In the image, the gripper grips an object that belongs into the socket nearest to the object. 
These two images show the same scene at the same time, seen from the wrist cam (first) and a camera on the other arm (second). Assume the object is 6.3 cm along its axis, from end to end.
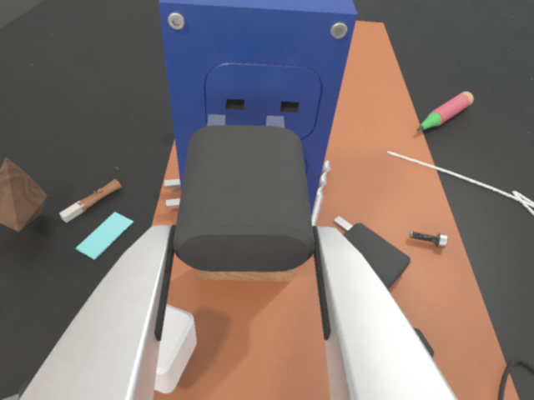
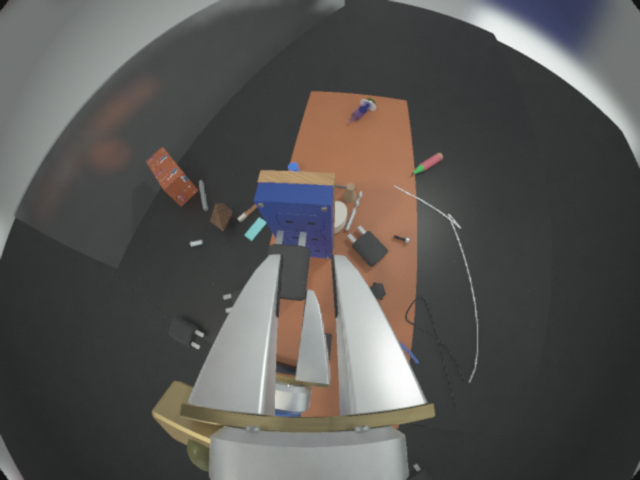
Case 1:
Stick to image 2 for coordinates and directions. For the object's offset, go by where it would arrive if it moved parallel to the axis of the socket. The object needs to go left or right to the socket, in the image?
Right
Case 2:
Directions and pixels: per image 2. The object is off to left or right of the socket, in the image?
Left
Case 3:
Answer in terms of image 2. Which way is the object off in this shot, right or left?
It's off to the left.
